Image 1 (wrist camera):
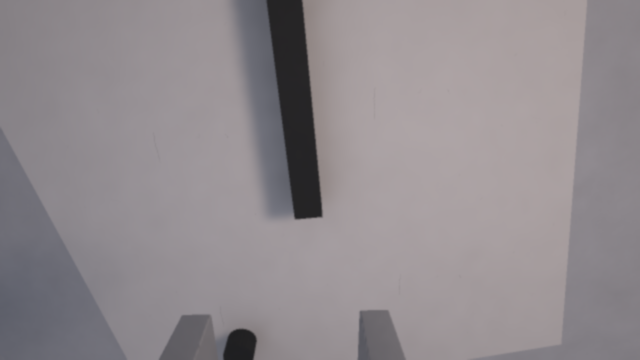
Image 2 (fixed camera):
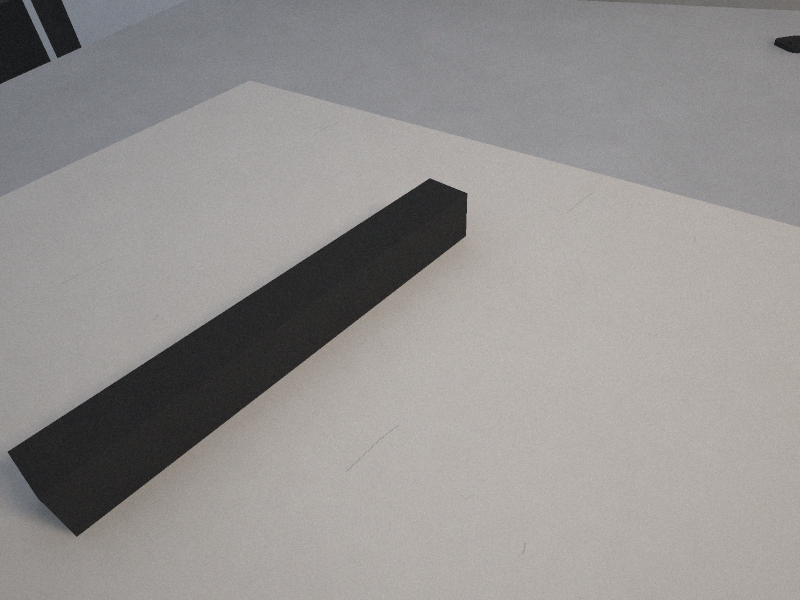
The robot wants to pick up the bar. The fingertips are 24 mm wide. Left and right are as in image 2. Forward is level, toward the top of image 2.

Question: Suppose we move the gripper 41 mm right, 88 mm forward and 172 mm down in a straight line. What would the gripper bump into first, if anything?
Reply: The bar
